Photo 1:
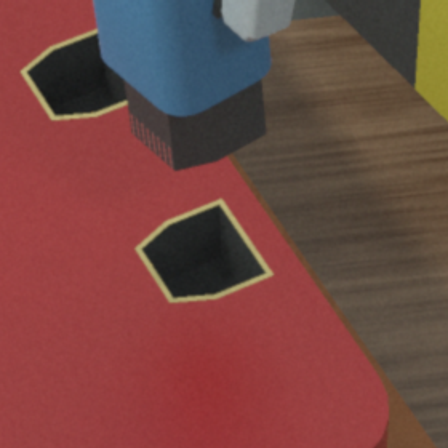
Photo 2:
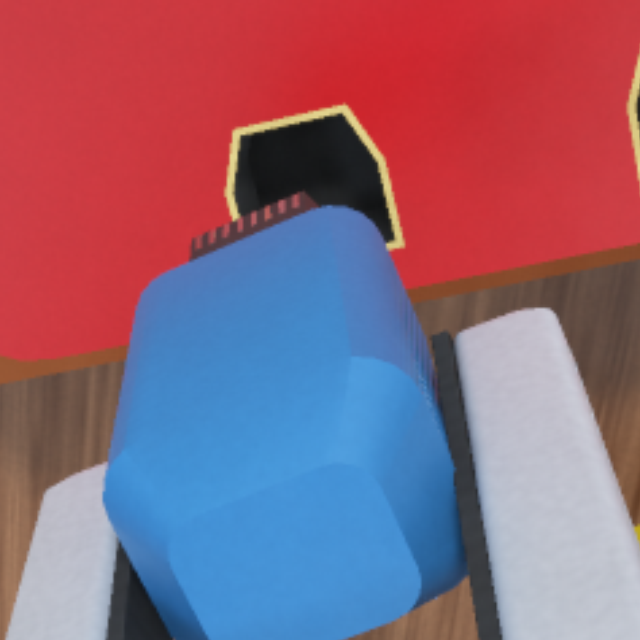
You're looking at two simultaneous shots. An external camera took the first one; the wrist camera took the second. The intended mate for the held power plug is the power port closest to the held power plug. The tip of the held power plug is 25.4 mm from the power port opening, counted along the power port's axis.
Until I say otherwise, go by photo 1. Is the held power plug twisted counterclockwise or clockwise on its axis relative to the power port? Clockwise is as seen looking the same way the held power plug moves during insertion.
counterclockwise
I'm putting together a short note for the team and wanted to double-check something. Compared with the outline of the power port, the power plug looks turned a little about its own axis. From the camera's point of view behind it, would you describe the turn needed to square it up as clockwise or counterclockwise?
Clockwise
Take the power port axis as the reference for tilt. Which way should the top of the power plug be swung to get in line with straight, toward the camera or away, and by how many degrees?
Toward the camera, 7°
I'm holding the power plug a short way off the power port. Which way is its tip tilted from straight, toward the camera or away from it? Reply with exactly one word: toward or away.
toward
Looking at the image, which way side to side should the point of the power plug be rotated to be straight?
Left
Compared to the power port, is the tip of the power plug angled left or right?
Right.
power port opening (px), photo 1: [200, 256]
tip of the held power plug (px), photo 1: [194, 131]
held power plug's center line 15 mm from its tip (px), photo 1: [183, 40]
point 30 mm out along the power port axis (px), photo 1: [193, 106]
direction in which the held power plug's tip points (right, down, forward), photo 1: [0.08, 0.62, 0.78]
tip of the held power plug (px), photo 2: [279, 284]
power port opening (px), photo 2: [307, 191]
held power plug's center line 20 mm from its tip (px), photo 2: [284, 376]
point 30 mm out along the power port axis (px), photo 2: [273, 305]
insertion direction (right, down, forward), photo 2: [0.13, -0.44, 0.89]
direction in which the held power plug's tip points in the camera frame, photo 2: [0.01, -0.41, 0.91]
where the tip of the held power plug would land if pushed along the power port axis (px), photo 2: [307, 190]
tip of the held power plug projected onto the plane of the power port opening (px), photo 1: [200, 256]
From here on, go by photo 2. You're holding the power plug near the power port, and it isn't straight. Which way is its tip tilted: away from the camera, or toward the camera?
away
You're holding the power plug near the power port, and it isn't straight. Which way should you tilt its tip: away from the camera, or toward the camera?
toward
